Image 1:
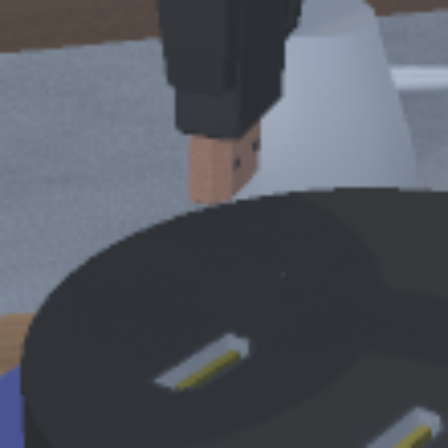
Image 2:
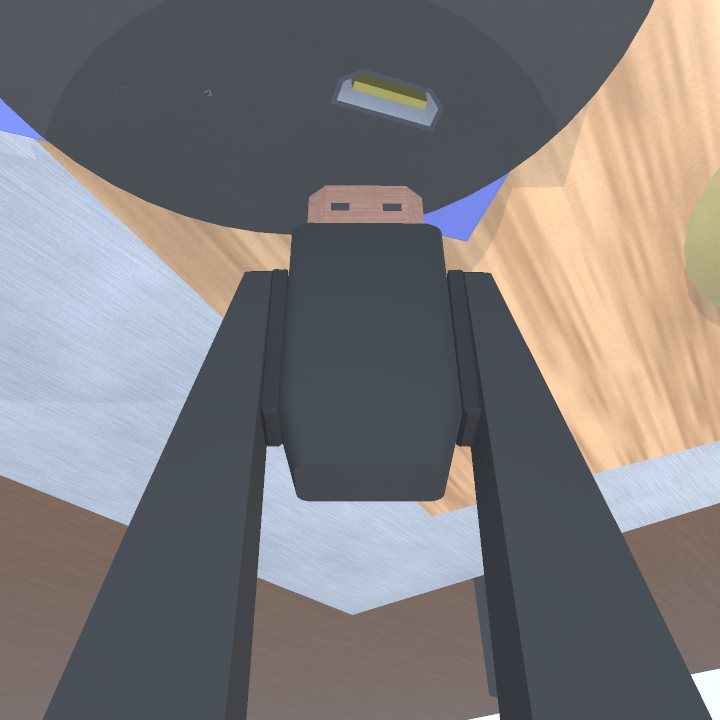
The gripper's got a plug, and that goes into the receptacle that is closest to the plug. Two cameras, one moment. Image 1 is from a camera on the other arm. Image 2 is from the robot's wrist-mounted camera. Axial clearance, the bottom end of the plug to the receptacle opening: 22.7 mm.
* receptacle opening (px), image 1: [208, 363]
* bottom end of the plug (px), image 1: [227, 183]
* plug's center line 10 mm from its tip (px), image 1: [230, 106]
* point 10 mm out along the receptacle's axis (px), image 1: [207, 292]
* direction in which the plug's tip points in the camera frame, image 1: [-0.08, 0.92, 0.38]
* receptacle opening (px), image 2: [390, 98]
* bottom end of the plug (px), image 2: [365, 198]
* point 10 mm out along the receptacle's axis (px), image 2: [395, 141]
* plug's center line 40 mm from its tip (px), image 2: [371, 482]
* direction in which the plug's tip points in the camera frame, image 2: [-0.01, -0.78, 0.63]
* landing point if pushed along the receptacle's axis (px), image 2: [358, 94]
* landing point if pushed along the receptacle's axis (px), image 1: [226, 346]
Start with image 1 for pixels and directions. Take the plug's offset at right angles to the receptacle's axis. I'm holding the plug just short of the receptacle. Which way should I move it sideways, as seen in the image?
Left.
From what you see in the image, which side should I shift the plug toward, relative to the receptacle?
The left
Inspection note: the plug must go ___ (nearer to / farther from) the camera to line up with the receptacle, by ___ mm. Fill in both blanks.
Nearer to, 4.1 mm
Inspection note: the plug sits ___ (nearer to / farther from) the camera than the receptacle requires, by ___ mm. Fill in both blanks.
Farther from, 4.1 mm
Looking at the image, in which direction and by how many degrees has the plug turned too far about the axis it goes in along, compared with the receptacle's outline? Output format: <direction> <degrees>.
counterclockwise 18
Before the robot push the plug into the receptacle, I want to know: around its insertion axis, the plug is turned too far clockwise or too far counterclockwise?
Too far counterclockwise
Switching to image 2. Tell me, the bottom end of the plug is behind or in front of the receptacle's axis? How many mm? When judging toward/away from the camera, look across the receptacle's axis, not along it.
in front, 1.3 mm
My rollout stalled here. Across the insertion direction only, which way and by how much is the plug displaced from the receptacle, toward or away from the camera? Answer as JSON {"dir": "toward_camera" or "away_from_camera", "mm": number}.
{"dir": "toward_camera", "mm": 1.3}
